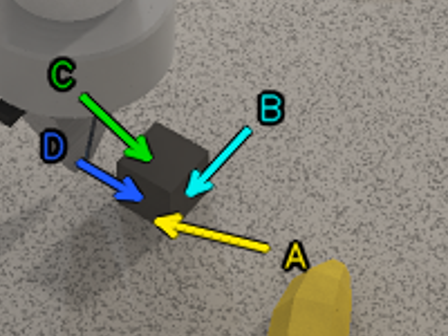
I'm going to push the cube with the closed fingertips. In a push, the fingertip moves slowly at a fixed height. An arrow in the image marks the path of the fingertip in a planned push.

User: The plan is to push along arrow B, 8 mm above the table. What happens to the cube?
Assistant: It slides, and turns clockwise by about 40° (seen from above).
